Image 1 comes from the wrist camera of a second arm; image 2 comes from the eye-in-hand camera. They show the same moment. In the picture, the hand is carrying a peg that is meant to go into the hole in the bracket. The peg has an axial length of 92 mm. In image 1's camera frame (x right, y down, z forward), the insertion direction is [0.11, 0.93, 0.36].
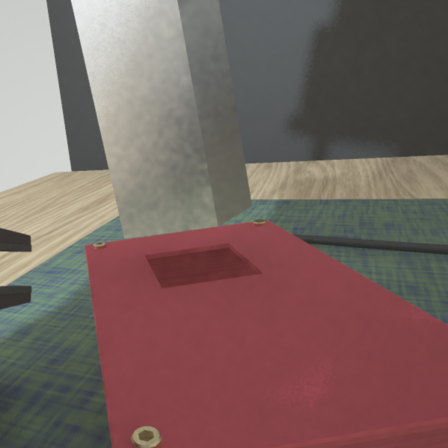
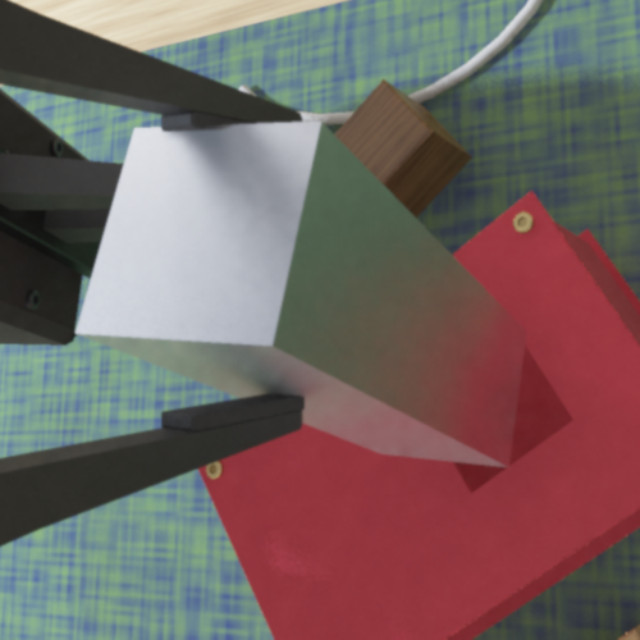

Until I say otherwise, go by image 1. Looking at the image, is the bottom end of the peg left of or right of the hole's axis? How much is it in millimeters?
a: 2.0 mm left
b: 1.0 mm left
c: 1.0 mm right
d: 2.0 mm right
a
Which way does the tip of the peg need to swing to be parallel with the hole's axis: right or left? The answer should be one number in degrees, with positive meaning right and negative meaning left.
-7.6
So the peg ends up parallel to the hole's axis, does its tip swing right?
no
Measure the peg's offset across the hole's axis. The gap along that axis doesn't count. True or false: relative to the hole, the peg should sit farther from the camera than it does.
True
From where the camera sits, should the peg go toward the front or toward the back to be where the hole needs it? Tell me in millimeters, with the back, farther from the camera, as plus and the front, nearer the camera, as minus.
+1.3 mm
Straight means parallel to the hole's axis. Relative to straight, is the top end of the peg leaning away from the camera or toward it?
It leans 8.3 degrees away from the camera.
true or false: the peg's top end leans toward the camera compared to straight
false
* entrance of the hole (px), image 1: (198, 263)
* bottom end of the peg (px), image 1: (189, 222)
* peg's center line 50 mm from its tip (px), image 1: (155, 45)
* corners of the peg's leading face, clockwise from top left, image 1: (124, 238), (168, 218), (252, 206), (218, 226)
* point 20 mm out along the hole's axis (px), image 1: (195, 200)
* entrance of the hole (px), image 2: (487, 402)
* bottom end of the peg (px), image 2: (453, 392)
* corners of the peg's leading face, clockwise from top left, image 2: (403, 324), (526, 331), (509, 467), (381, 453)
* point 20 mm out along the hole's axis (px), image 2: (448, 398)
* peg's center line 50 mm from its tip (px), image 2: (349, 325)
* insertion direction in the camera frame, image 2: [0.42, 0.17, 0.89]
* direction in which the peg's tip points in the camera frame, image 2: [0.32, 0.34, 0.88]
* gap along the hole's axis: 13.8 mm
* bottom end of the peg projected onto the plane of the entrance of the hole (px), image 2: (480, 395)
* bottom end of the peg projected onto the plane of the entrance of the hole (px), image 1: (192, 265)
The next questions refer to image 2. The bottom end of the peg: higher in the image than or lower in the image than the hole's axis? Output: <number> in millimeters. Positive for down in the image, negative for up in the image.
-1.3
